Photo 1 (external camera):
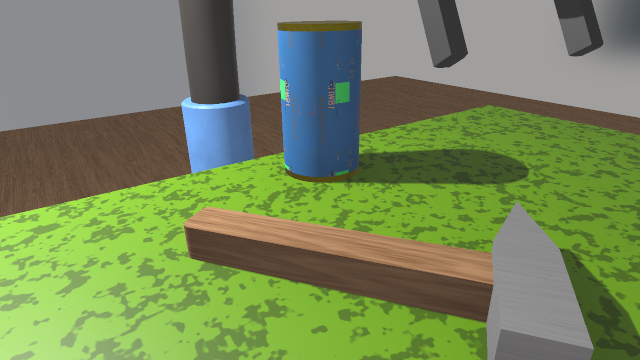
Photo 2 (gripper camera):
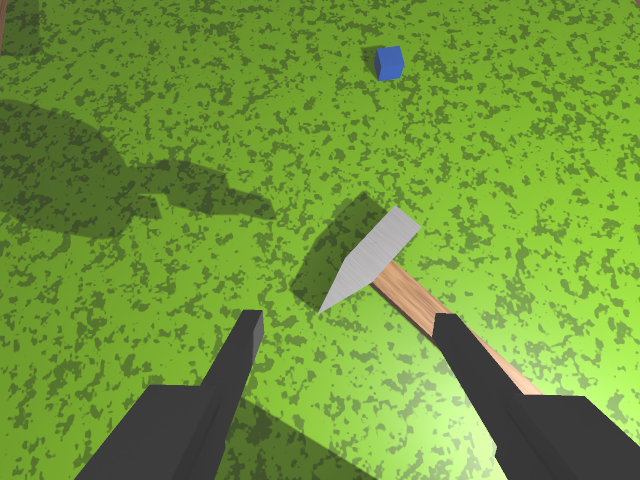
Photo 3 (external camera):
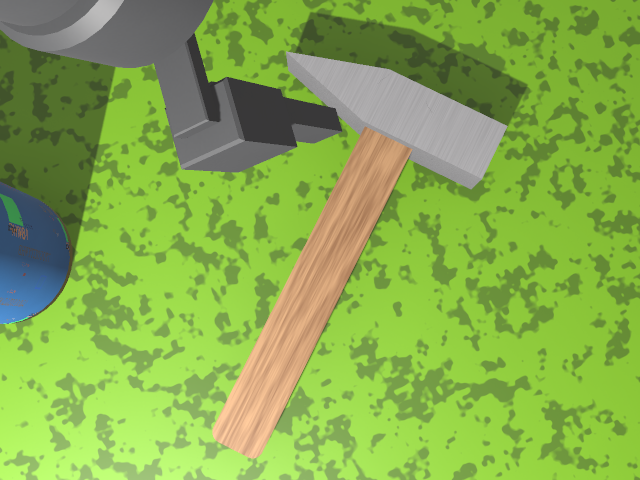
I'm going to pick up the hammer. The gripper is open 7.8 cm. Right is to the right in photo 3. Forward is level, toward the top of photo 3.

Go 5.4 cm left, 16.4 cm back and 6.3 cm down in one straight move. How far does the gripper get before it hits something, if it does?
All the way
